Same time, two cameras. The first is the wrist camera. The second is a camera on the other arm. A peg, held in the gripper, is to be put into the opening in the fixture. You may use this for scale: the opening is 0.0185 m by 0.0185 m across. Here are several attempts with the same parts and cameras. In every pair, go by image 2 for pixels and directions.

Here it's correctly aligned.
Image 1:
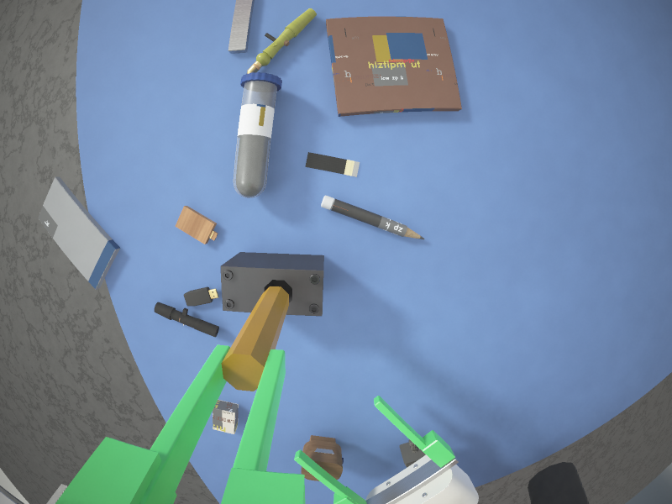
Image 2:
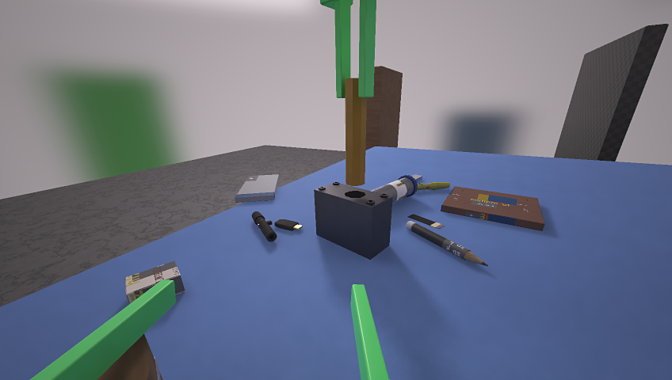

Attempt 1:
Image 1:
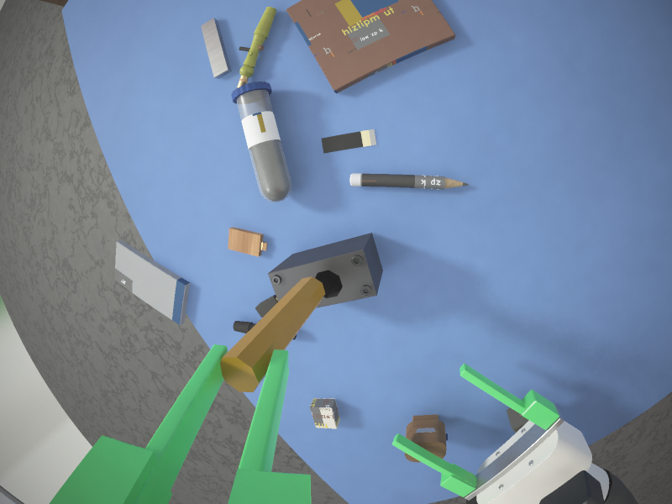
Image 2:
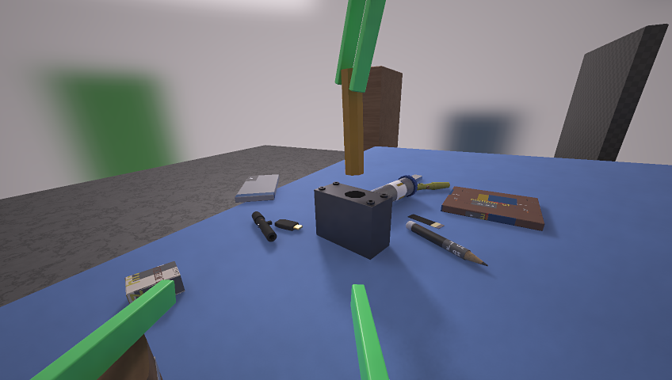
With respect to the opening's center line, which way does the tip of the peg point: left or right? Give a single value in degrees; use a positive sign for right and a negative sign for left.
+2.0

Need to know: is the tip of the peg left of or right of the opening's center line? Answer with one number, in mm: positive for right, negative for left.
-0.7

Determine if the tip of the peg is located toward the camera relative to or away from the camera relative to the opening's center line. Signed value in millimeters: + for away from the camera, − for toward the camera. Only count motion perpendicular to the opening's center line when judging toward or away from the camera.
+6.1
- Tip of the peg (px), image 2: (354, 173)
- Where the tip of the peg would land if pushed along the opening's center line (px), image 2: (354, 192)
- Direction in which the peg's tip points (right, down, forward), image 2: [0.05, 0.94, 0.34]

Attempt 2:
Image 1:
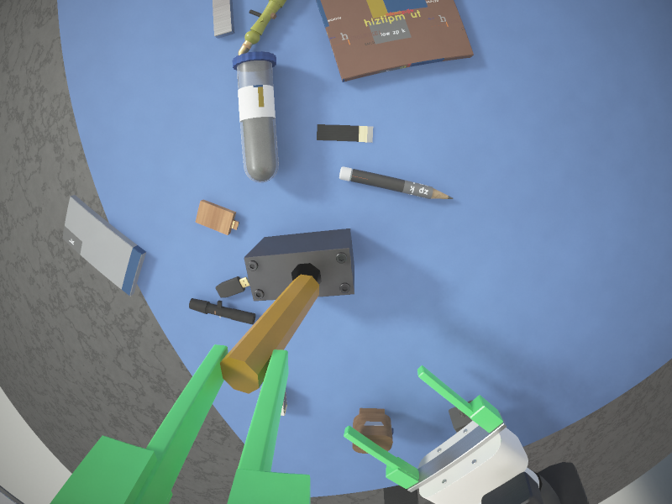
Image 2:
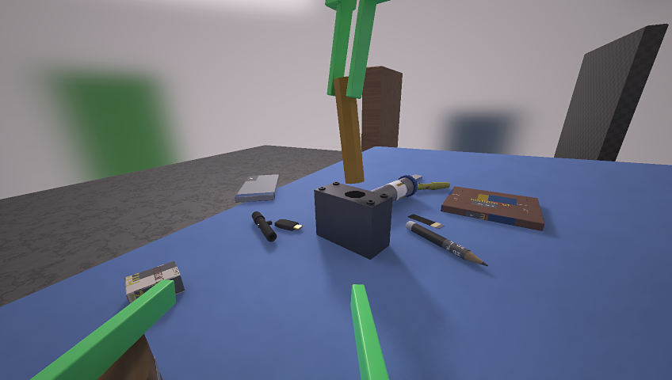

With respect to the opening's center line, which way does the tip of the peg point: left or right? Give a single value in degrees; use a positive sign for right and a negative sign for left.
+6.4

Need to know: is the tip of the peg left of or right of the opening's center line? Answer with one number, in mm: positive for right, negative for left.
0.0

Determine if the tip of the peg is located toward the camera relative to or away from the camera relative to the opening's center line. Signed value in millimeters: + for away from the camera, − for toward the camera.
-2.2
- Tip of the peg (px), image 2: (355, 181)
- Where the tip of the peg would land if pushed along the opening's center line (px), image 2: (355, 195)
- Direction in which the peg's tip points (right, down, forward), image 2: [0.12, 0.96, 0.24]

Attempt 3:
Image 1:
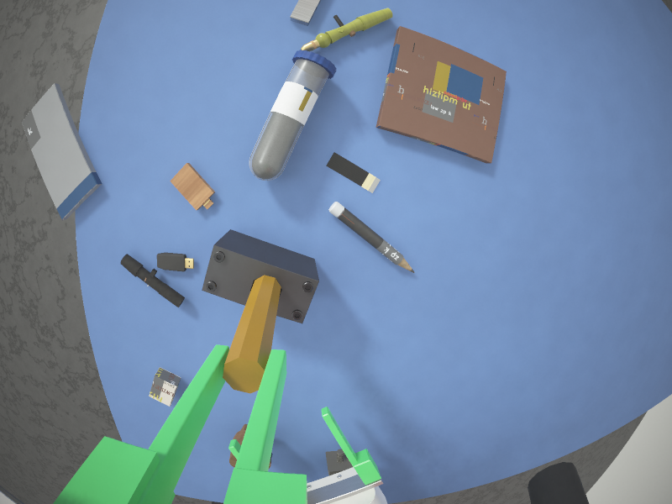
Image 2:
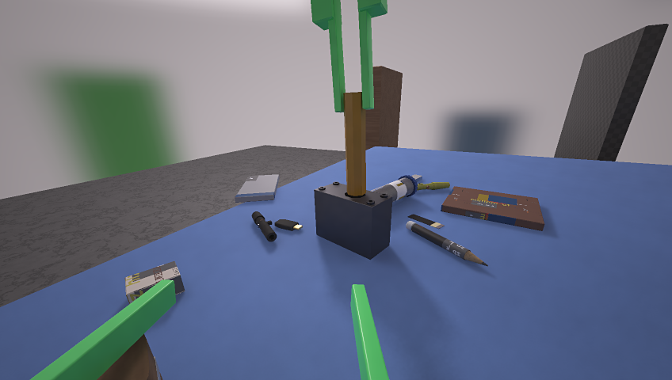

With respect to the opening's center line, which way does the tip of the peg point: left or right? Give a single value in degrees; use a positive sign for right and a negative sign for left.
+1.7

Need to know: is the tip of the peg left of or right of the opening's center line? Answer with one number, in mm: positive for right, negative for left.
+1.2

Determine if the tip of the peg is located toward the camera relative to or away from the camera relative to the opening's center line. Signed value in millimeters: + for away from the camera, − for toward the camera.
+1.5
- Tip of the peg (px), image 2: (356, 192)
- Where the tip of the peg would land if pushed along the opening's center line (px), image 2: (356, 193)
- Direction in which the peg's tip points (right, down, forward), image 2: [0.05, 0.92, 0.38]

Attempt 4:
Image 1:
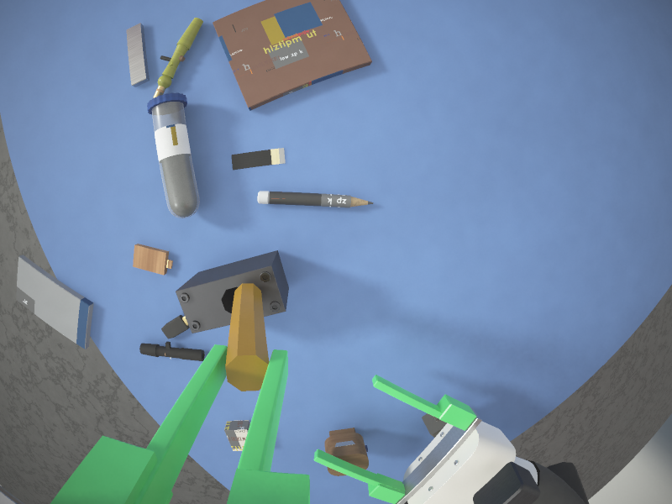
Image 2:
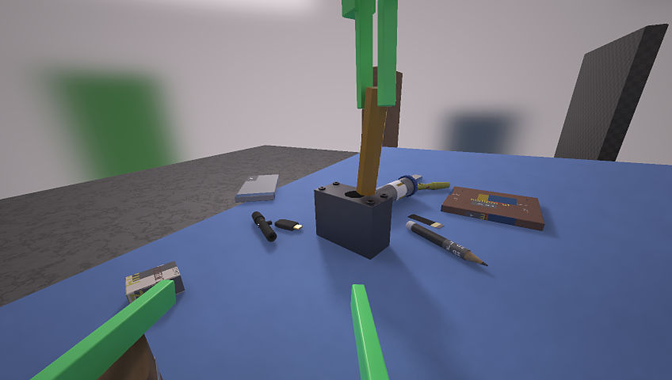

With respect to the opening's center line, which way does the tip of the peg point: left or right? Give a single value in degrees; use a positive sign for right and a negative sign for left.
-4.6

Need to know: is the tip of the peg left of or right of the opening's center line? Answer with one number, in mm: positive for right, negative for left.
+9.7

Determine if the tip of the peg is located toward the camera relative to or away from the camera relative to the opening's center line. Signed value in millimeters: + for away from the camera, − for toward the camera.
-3.7
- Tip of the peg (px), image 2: (366, 191)
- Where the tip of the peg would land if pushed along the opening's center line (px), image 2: (365, 195)
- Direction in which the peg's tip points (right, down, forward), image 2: [-0.05, 0.87, 0.49]

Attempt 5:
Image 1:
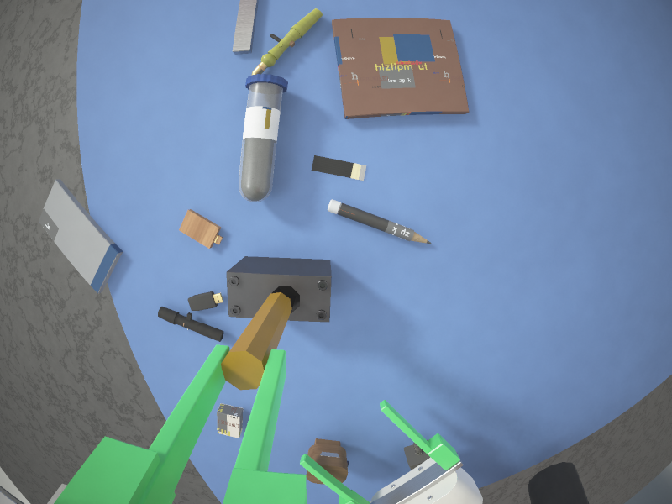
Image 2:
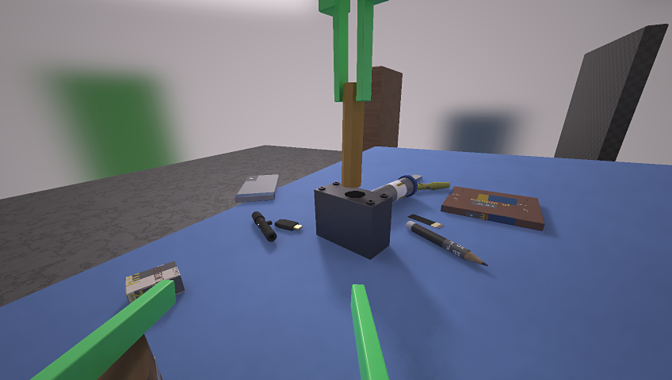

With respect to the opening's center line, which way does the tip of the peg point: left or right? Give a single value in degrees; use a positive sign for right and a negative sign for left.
-1.5

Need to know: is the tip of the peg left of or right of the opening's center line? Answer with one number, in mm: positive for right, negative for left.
-3.5

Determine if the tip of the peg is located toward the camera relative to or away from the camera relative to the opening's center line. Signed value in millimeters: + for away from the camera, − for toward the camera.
+1.3
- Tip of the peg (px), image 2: (351, 185)
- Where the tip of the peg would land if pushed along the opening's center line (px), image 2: (351, 193)
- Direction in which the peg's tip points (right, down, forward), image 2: [-0.01, 0.95, 0.31]
